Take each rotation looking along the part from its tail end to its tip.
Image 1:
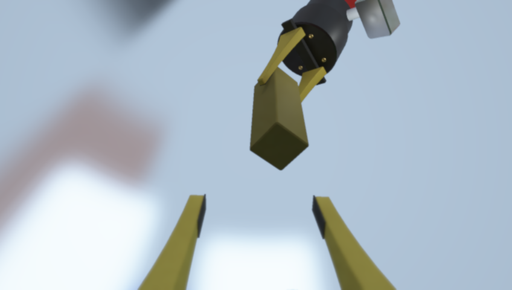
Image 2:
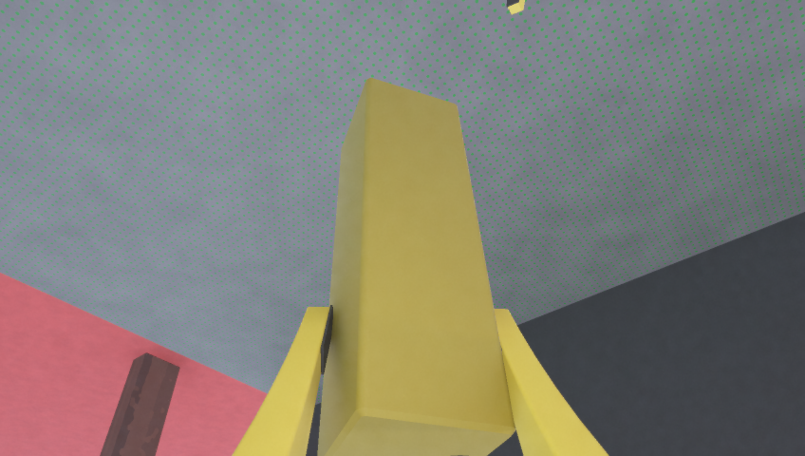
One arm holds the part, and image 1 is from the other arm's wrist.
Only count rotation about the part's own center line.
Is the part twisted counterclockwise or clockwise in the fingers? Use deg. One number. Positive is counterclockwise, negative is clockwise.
-18.5
